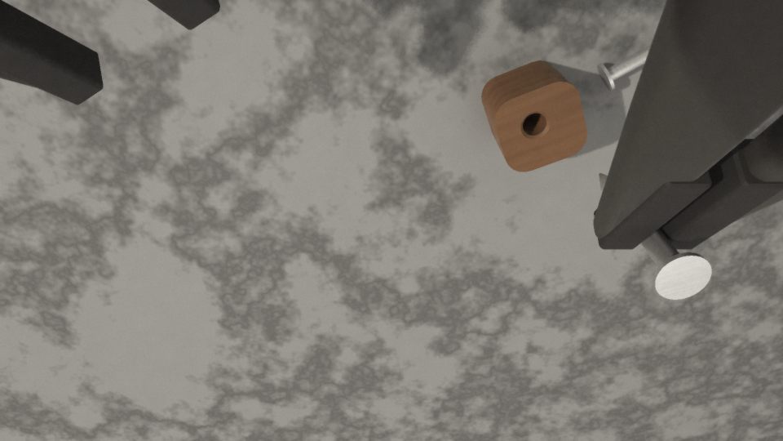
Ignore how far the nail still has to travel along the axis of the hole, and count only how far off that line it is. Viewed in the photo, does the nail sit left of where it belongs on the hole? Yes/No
No

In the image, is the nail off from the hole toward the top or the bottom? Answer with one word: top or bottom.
top
